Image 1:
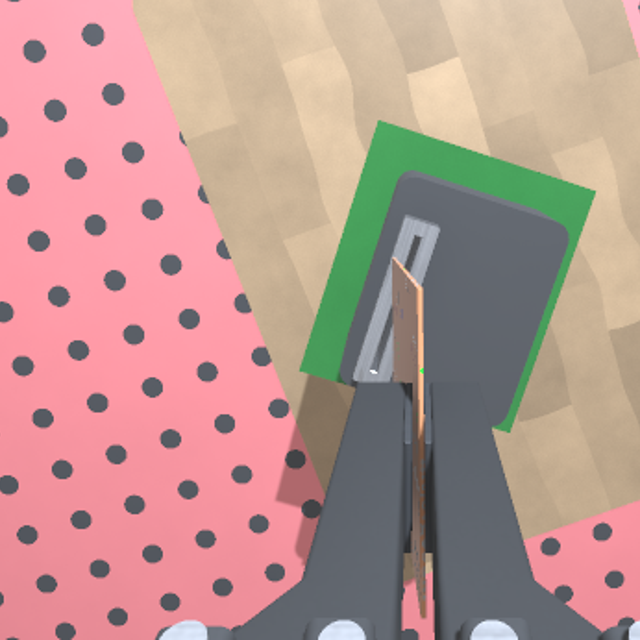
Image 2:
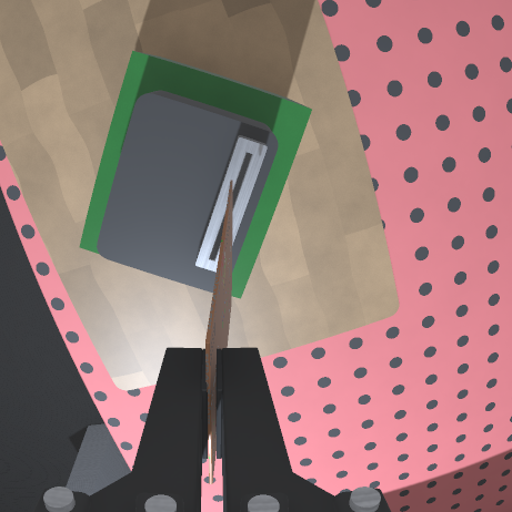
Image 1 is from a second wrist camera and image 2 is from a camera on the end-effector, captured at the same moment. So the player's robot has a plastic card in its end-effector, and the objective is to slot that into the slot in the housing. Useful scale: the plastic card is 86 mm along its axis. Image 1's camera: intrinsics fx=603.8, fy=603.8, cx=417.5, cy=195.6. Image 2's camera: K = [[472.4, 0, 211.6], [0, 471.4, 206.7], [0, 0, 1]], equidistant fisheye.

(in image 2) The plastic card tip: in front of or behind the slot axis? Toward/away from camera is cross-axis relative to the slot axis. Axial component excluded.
behind
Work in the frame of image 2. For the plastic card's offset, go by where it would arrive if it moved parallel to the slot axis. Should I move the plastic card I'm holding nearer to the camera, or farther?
I should move it nearer.
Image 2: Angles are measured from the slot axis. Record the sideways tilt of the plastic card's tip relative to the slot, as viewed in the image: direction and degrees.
Right, 4°
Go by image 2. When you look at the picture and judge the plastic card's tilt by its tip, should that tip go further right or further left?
The tip should go further left.
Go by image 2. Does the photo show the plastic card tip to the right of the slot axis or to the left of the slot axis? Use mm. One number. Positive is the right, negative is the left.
+0.2
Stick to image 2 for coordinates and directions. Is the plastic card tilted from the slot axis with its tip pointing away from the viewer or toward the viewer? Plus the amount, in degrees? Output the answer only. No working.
toward, 9 deg
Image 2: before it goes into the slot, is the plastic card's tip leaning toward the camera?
yes
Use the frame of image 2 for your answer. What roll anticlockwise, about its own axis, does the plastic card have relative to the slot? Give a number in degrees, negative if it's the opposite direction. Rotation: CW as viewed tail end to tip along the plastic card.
+18
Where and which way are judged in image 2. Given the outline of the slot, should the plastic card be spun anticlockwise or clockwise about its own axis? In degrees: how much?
clockwise, 18 deg
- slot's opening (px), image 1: (395, 304)
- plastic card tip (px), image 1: (394, 345)
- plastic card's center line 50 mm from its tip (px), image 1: (406, 390)
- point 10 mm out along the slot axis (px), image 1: (395, 312)
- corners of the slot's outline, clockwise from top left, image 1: (414, 235), (421, 237), (377, 372), (370, 370)
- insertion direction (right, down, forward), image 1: [-0.03, -0.12, 0.99]
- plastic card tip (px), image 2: (231, 245)
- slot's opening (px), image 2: (230, 208)
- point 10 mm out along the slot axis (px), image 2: (230, 214)
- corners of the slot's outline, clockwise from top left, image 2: (246, 152), (252, 154), (214, 260), (209, 258)
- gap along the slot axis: 46.2 mm
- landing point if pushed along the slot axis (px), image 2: (230, 210)
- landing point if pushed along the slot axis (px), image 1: (395, 301)
